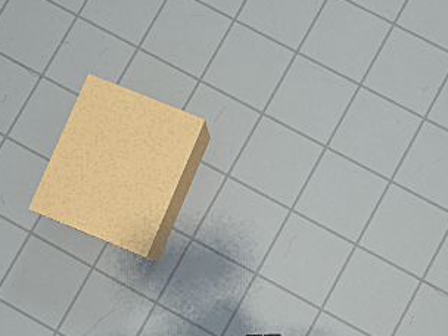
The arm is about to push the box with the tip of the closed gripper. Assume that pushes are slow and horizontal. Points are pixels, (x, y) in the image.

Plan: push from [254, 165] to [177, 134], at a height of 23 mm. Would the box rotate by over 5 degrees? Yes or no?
Yes
